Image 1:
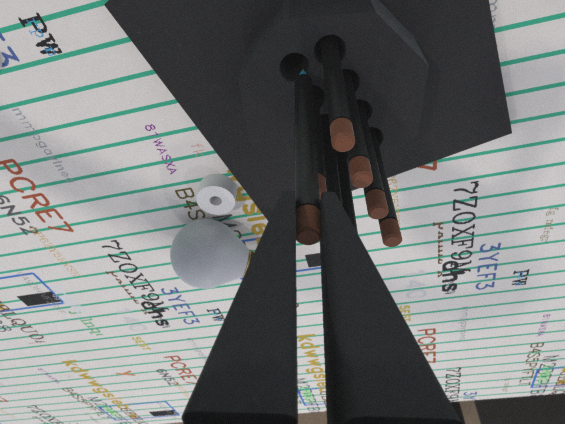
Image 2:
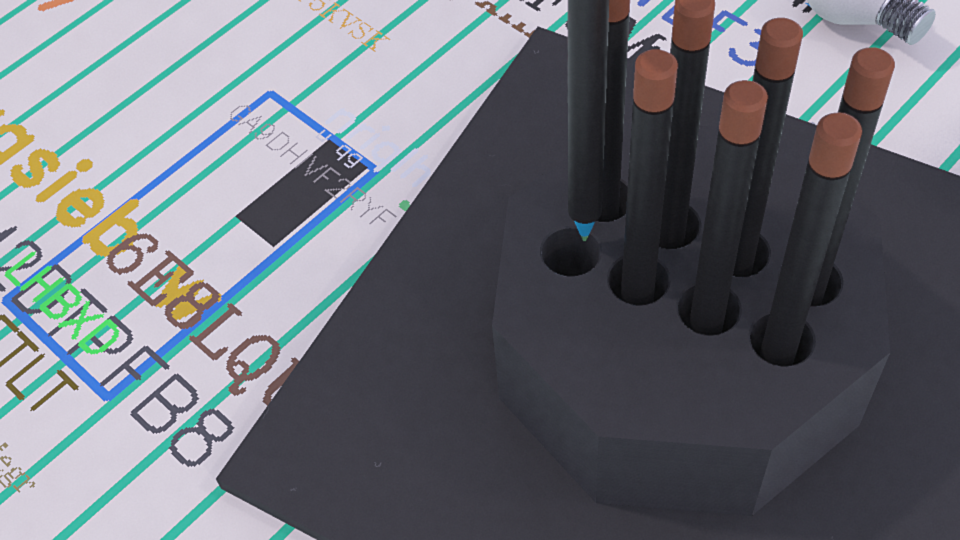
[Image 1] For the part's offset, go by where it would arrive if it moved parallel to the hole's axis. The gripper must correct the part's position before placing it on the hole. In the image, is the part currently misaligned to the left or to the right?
To the right
